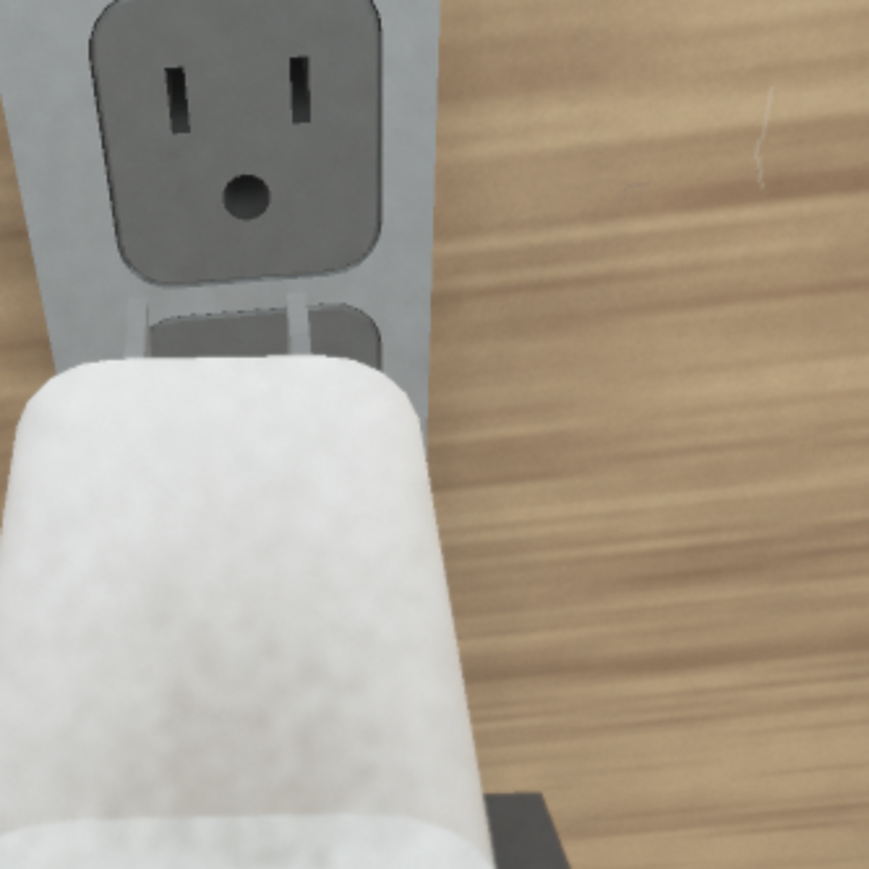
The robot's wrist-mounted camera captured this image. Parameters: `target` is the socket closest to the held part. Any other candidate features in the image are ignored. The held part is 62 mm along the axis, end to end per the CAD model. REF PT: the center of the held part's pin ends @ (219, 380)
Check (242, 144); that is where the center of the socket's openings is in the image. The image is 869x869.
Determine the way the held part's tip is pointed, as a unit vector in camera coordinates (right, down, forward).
[-0.02, -0.75, 0.66]
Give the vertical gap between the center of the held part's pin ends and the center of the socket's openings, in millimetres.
44.7
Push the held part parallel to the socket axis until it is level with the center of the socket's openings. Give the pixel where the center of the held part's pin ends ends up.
(210, 139)
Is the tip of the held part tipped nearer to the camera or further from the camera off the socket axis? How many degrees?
0 degrees
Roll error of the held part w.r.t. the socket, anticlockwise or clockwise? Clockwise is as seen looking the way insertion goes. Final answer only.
Clockwise
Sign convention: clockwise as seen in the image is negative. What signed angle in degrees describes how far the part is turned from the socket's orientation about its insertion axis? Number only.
-3
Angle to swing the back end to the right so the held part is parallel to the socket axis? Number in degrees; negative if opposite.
1
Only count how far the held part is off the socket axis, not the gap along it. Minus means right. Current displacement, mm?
3.3 mm
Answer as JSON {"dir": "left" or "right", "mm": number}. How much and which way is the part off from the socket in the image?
{"dir": "left", "mm": 3.3}
